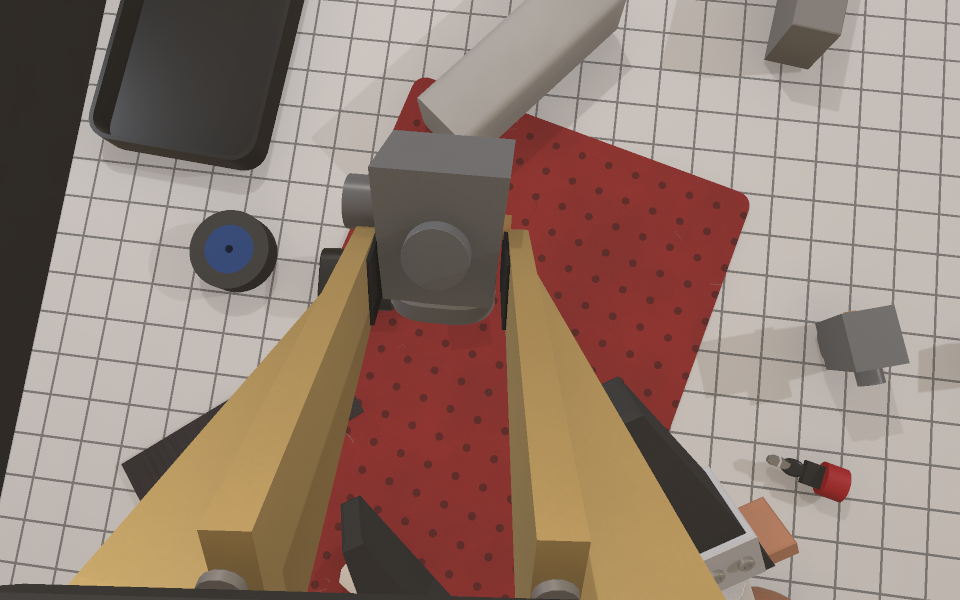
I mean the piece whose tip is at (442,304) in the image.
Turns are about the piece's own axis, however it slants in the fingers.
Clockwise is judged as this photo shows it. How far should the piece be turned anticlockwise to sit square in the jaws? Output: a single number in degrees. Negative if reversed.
+4.5
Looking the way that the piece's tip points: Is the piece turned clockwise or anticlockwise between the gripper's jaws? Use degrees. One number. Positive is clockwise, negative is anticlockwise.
+4.5
